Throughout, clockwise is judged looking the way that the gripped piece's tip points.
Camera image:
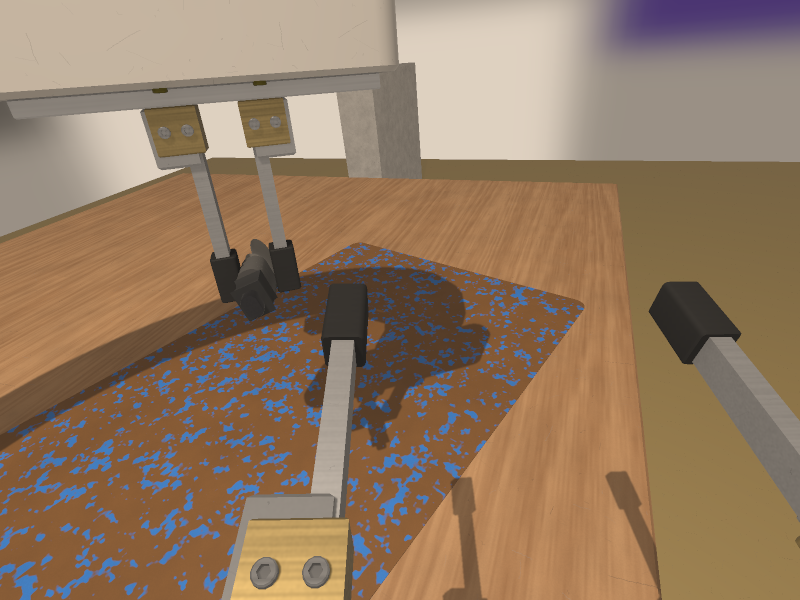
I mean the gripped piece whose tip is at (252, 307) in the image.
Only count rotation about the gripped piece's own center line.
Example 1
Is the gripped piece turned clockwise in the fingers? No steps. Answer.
Yes
